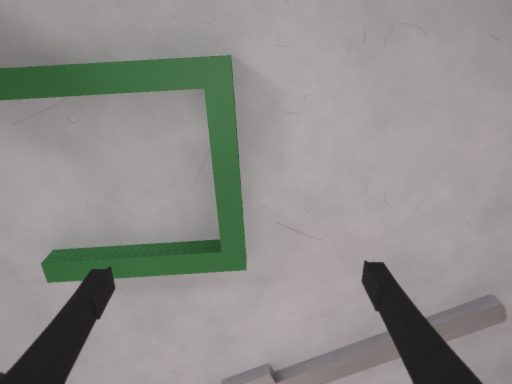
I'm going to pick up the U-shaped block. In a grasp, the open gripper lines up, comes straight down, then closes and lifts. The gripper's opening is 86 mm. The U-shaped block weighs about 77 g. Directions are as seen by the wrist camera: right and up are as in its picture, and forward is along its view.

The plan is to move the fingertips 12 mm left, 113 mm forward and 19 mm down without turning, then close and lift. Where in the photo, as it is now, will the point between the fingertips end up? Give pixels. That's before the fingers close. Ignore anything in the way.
(229, 264)

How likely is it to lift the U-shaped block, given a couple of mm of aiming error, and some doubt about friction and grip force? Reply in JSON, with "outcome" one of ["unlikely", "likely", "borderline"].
{"outcome": "unlikely"}

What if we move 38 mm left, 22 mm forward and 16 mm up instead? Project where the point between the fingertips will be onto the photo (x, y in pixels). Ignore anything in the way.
(147, 223)

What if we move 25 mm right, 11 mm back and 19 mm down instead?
(316, 341)
